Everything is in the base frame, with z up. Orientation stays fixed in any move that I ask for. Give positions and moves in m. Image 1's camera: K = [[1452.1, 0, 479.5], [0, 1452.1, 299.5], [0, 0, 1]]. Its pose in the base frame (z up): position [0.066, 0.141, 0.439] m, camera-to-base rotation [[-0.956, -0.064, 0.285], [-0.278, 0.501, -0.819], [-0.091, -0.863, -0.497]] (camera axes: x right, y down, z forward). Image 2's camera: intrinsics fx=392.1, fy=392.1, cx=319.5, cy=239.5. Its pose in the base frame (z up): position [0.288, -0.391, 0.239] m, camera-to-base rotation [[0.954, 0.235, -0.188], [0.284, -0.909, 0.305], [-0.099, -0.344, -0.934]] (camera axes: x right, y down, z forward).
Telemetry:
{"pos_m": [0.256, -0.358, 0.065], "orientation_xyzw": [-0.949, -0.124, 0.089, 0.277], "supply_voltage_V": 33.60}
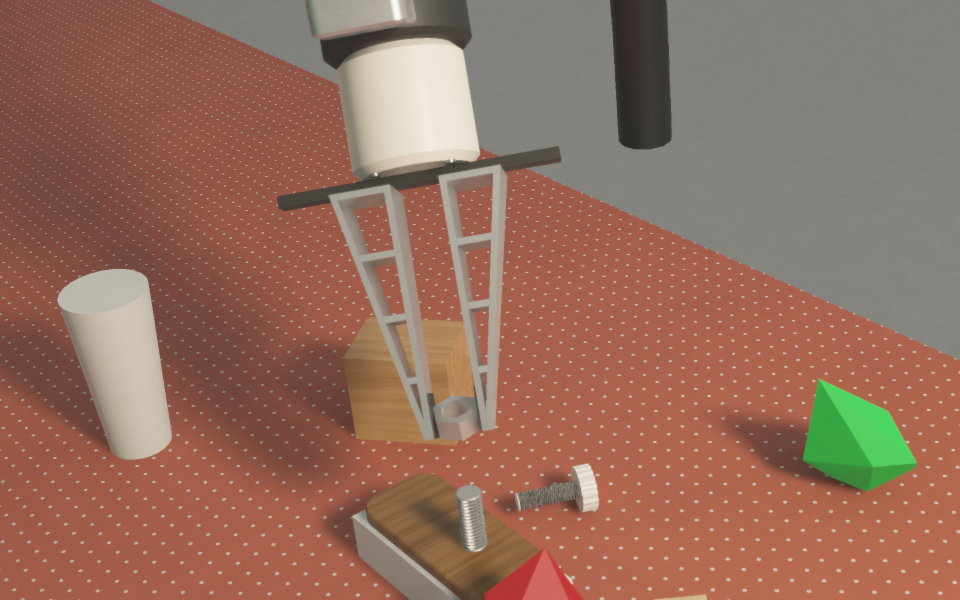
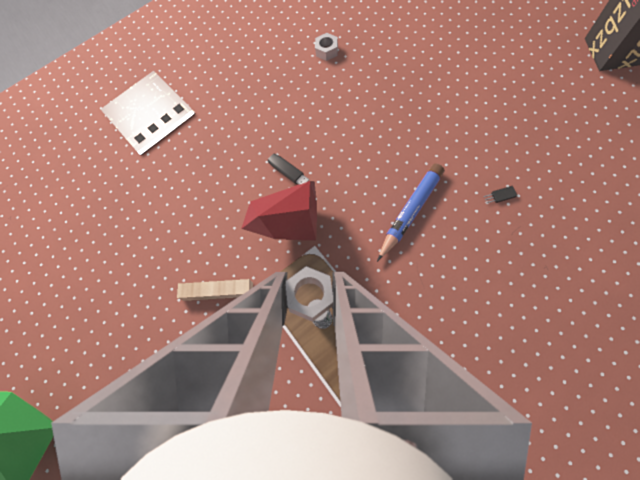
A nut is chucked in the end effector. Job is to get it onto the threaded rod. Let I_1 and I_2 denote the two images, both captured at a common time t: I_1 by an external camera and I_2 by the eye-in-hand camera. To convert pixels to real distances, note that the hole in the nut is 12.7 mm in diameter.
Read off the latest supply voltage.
33.60 V
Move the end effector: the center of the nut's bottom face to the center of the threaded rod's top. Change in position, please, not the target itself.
[-0.001, 0.000, -0.036]
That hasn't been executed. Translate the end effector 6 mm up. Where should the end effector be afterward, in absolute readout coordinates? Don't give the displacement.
[0.256, -0.358, 0.071]
